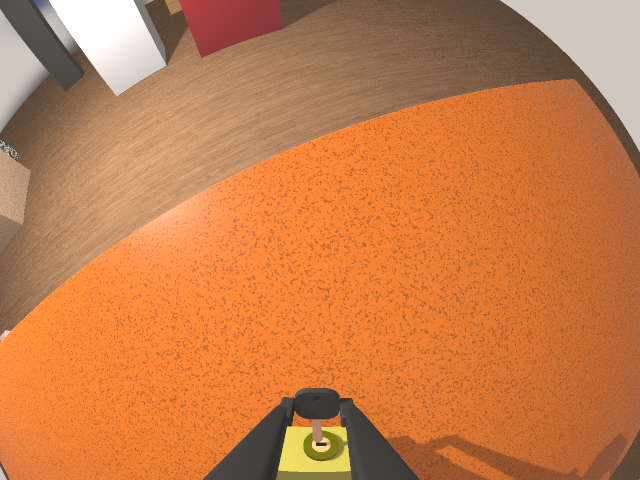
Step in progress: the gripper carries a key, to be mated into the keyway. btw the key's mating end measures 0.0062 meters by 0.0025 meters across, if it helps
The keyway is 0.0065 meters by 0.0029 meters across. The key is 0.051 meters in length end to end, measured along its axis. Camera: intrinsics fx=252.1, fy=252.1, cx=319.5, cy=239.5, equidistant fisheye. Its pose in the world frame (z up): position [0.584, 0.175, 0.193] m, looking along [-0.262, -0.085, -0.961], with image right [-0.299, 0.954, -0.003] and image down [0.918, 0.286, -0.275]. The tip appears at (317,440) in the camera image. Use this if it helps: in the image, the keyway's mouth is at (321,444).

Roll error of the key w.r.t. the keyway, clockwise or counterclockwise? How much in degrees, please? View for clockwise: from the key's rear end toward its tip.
Hard to tell from this view: probably between 20 degrees clockwise and 11 degrees counterclockwise. I'd look again from closer, or from another side.

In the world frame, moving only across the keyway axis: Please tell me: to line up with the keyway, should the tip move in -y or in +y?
+y

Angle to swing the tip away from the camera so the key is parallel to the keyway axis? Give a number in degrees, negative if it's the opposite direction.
3

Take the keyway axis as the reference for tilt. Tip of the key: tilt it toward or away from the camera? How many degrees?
Away, 3°

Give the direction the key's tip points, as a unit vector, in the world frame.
[0.84, 0.26, -0.48]

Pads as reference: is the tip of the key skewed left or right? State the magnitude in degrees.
0 degrees

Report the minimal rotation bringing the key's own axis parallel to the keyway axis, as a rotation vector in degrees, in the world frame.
[-1, 3, 0]

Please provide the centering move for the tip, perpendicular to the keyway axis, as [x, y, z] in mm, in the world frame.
[-0.7, 2.0, -0.1]

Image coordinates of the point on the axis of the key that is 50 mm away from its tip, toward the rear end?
(317,392)

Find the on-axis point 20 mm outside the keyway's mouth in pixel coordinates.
(321,430)

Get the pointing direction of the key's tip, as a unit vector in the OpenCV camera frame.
[0.00, 0.98, 0.22]

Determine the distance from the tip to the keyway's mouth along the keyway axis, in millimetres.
5.5 mm

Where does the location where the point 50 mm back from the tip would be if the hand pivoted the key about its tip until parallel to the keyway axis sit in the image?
(316,396)

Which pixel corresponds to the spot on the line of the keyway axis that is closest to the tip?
(321,440)

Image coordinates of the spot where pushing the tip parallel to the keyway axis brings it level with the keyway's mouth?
(318,444)
